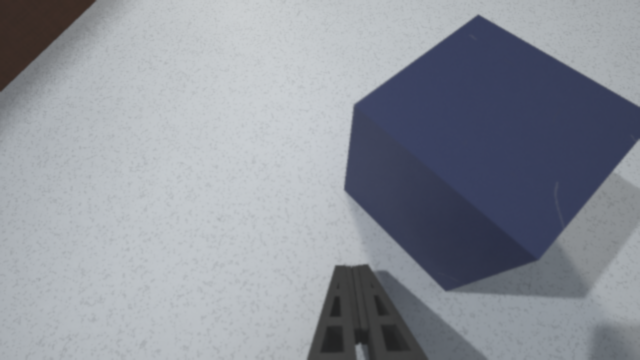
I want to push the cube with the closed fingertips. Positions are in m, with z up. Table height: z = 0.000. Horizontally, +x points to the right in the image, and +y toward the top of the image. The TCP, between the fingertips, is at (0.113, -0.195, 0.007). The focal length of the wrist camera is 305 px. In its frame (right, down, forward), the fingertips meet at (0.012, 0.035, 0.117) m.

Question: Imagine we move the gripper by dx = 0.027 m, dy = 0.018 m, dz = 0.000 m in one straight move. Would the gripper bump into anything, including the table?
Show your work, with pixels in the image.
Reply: Path of the gripper's tip: (351, 272) to (415, 226)
Height above the table: 0.007 m to 0.007 m
After 0.019 m, a finger hits the cube at (406, 237).
Answer: Yes
